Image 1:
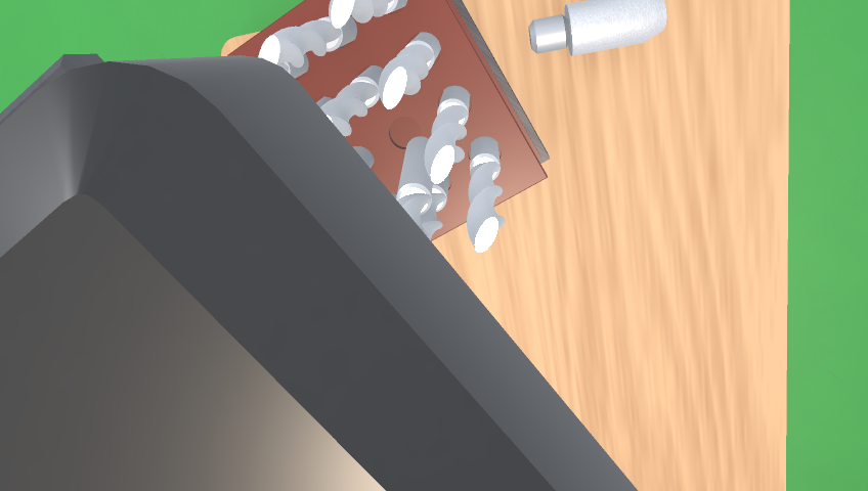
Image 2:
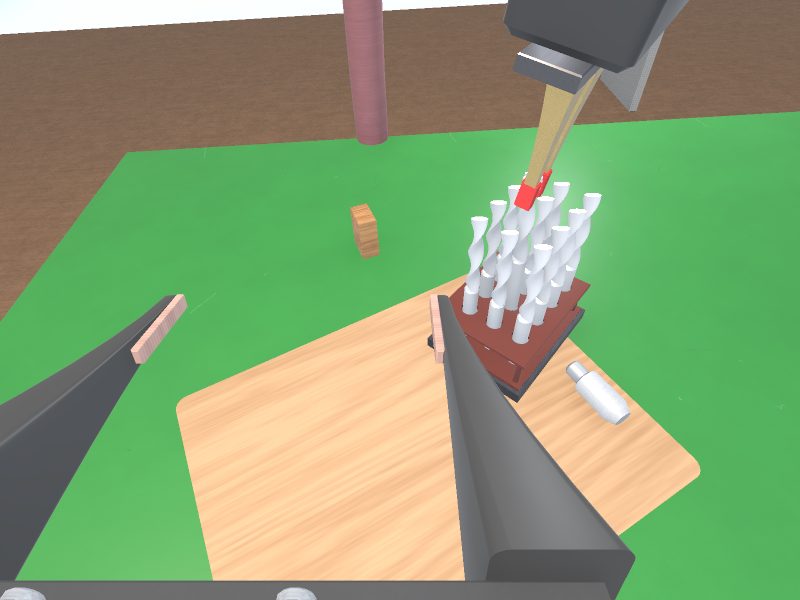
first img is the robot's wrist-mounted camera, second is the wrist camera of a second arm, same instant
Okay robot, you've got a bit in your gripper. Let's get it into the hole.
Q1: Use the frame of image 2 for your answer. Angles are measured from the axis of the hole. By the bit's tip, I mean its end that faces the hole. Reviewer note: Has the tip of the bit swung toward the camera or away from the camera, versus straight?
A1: The tip has swung 4° away from the camera.
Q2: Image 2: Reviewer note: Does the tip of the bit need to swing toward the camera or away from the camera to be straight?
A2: The tip needs to swing 4° toward the camera.
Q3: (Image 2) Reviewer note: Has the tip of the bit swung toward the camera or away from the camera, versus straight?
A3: The tip has swung 4° away from the camera.
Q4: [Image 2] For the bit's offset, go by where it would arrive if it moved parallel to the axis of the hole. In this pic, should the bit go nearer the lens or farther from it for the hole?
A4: Farther
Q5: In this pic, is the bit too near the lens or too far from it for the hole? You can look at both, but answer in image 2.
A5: Too near
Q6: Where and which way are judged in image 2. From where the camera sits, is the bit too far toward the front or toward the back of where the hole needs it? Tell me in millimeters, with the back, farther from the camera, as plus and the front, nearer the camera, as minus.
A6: -7.2 mm
